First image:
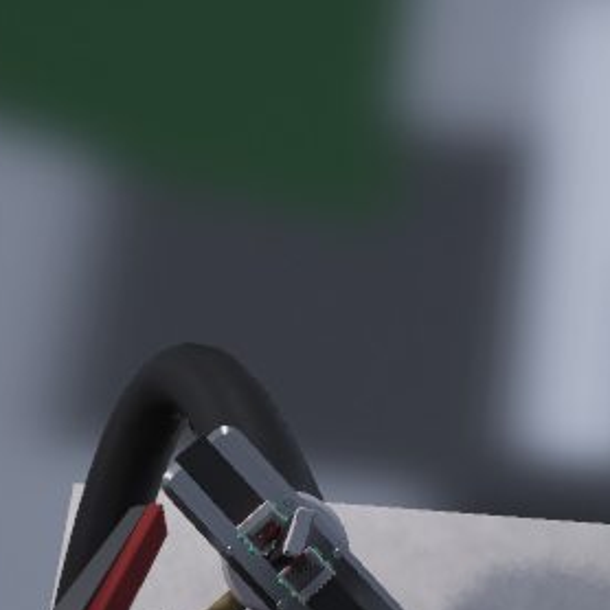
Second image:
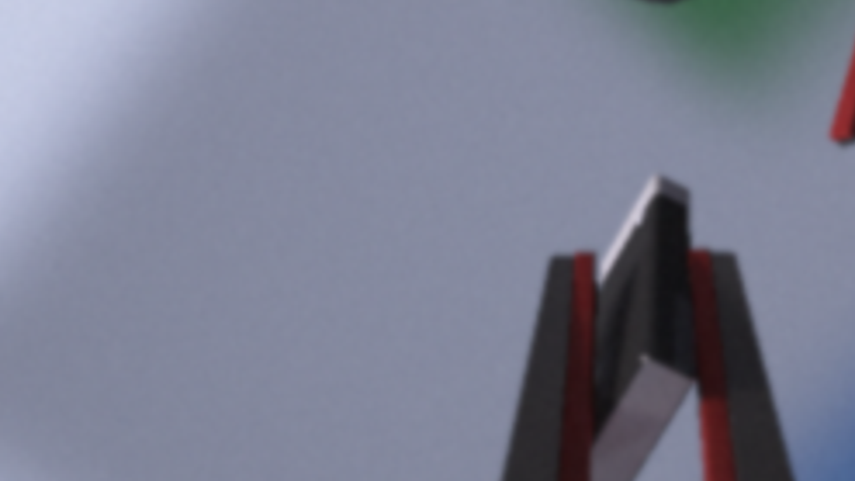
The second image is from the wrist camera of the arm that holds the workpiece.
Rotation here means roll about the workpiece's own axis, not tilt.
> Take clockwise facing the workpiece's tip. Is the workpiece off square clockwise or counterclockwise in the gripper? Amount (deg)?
Counterclockwise, 29°

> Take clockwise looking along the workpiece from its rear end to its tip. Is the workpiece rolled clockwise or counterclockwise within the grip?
Clockwise

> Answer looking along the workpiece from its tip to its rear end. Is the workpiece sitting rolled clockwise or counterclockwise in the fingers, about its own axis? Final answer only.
Counterclockwise
